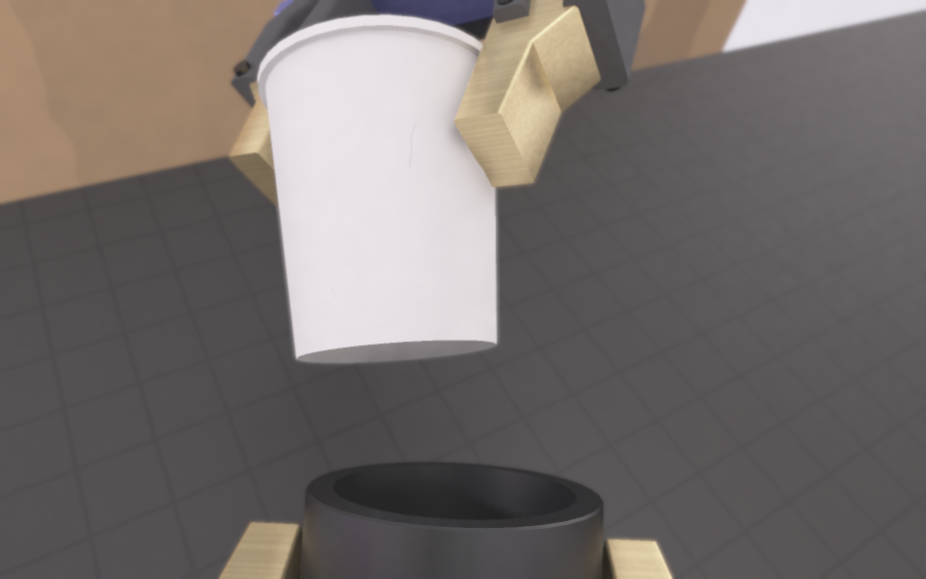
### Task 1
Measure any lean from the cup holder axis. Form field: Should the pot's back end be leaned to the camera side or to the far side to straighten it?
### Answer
The back end should be leaned 5.2° to the camera side.

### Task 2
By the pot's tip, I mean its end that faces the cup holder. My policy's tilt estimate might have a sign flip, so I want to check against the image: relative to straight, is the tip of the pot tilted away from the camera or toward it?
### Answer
The tip is tilted toward the camera.

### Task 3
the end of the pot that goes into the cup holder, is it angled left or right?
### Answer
right

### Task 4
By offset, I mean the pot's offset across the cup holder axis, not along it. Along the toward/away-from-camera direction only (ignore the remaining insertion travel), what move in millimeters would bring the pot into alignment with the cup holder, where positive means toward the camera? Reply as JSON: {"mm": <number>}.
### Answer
{"mm": 6}

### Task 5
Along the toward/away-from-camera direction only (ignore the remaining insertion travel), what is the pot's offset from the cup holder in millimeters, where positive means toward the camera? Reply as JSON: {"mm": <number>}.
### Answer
{"mm": -6}

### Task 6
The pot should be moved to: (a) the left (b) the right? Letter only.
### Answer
b

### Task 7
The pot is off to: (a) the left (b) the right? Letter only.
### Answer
a
